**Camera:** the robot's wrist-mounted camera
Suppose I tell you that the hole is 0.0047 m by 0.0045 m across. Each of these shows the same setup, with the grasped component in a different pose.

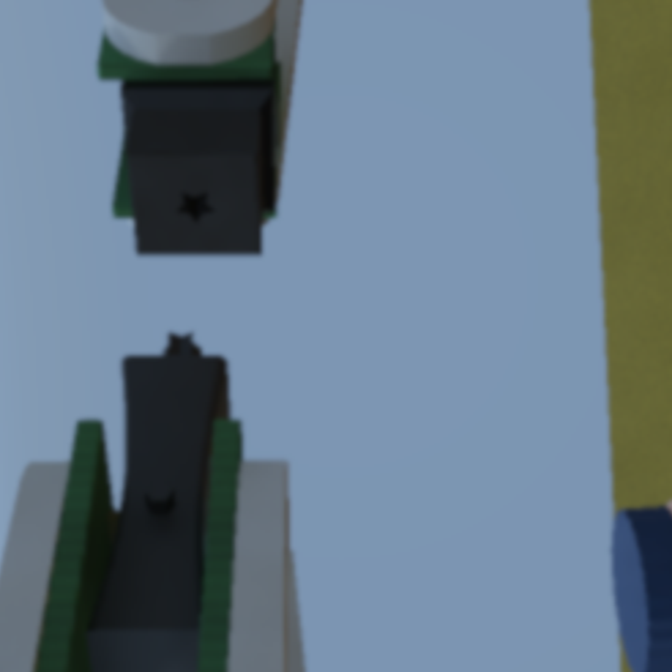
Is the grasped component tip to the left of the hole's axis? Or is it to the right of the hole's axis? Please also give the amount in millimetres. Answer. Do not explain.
0.0 mm
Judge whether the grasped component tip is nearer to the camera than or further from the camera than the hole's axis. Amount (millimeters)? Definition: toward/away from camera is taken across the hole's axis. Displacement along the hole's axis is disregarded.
0.0 mm
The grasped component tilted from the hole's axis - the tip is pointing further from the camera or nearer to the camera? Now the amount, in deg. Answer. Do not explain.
0°
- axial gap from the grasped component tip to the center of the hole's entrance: 23.3 mm

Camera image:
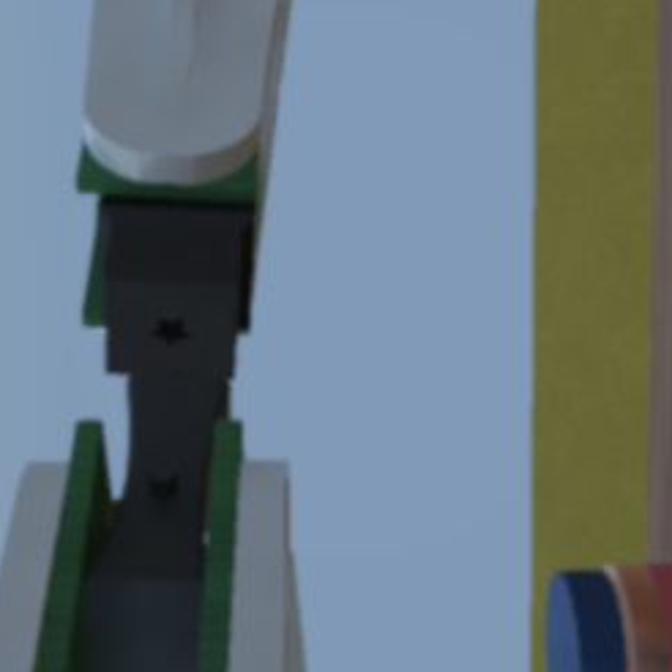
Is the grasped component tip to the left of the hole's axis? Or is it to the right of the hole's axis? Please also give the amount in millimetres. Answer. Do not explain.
right, 2.0 mm
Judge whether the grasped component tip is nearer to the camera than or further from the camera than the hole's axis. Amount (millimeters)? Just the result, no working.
nearer, 3.0 mm
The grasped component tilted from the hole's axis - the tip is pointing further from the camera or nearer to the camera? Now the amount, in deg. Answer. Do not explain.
further, 14°
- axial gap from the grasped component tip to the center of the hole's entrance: 11.2 mm

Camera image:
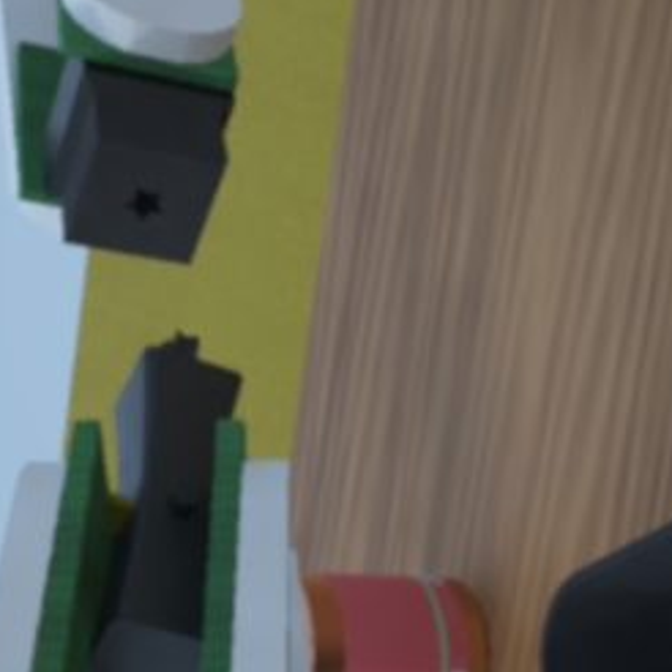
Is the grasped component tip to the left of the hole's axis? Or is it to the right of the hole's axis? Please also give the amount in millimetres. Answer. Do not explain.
right, 2.1 mm
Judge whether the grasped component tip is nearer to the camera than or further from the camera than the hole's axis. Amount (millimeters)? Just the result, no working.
further, 4.8 mm
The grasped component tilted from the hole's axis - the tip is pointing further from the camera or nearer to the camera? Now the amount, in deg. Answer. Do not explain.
0°
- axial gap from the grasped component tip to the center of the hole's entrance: 18.3 mm

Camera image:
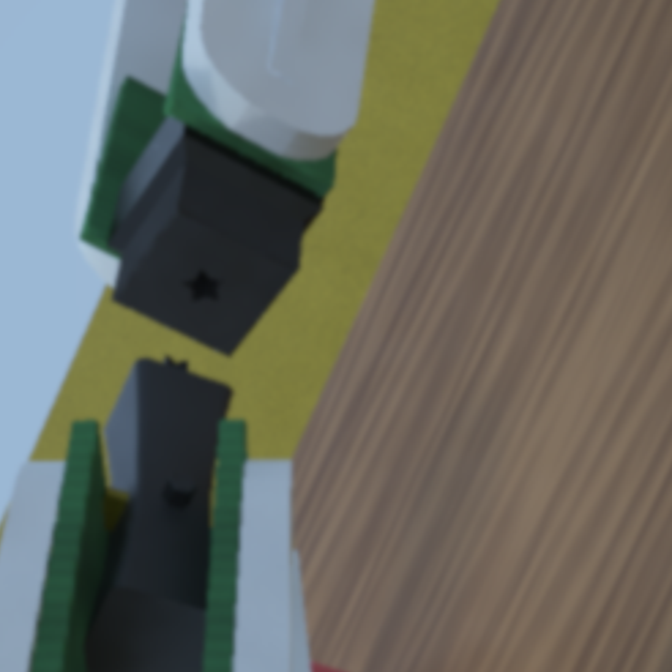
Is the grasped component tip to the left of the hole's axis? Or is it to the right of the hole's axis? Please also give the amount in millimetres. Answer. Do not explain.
left, 1.9 mm
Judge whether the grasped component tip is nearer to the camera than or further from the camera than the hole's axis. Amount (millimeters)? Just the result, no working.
further, 5.5 mm
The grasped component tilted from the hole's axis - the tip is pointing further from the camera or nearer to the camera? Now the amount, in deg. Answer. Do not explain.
further, 8°
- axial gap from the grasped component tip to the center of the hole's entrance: 7.5 mm

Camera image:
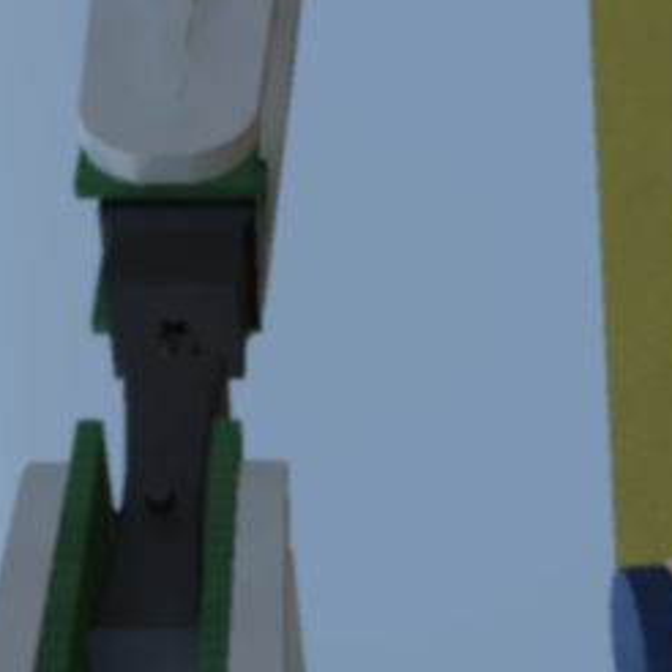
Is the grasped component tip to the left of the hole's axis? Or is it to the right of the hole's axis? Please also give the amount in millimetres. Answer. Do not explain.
right, 0.8 mm
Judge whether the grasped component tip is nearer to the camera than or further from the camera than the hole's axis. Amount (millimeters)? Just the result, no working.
nearer, 6.5 mm
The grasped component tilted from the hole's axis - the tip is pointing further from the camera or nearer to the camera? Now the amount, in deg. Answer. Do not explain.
0°
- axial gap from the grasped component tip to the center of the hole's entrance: 8.9 mm

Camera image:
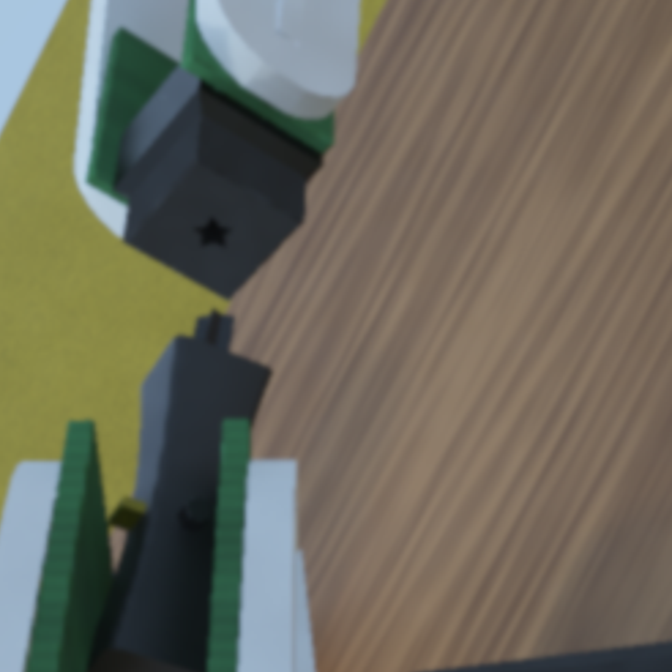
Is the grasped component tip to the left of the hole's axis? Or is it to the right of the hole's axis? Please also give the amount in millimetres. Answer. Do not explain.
right, 1.2 mm
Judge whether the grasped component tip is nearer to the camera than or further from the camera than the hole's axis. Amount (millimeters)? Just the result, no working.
nearer, 4.2 mm
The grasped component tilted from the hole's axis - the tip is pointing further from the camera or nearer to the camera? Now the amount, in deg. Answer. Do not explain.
nearer, 10°
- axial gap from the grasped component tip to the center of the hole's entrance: 19.3 mm

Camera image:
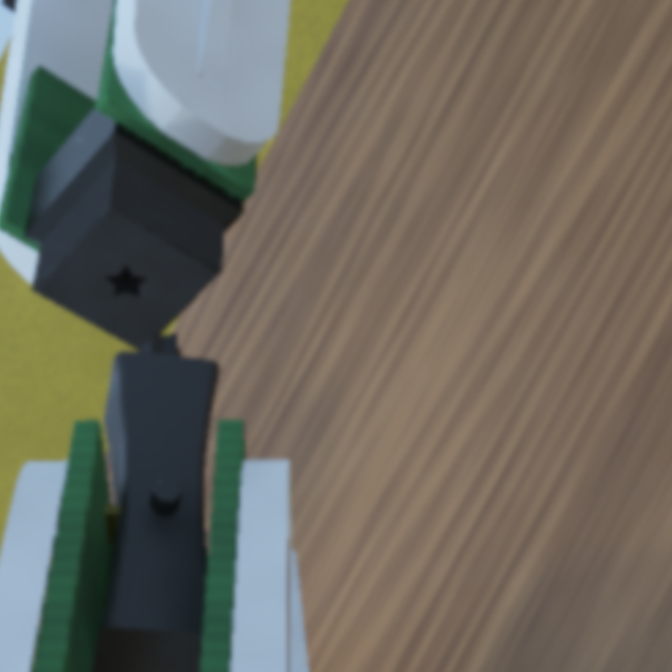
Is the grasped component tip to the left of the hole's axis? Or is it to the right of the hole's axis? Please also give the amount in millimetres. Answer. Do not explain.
right, 4.4 mm
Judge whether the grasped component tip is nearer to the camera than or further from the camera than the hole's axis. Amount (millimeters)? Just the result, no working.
nearer, 0.8 mm
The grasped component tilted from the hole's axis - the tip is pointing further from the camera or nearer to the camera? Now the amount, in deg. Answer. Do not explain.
nearer, 1°
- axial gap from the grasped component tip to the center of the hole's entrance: 10.2 mm

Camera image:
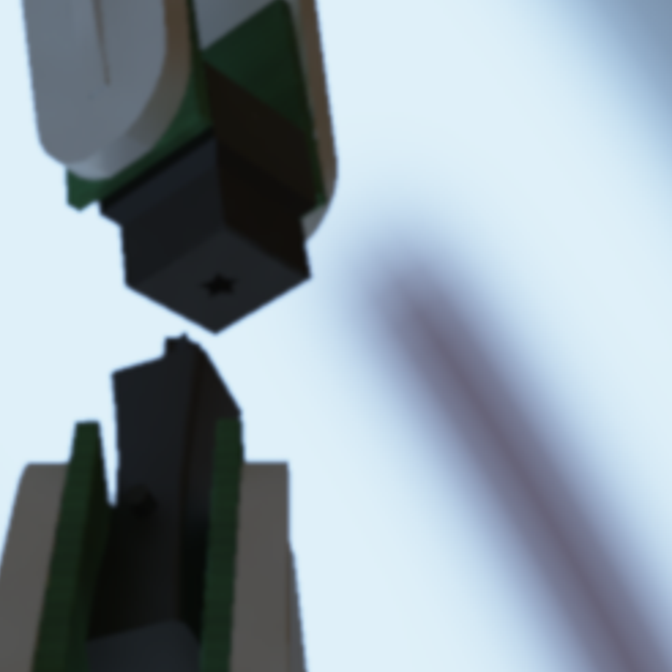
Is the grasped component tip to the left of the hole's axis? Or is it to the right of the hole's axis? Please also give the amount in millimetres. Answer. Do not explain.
left, 4.7 mm
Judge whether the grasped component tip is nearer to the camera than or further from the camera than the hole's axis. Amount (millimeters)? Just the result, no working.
nearer, 5.8 mm
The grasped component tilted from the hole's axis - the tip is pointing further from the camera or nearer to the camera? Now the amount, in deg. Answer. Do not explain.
further, 15°
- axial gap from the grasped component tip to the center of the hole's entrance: 10.8 mm
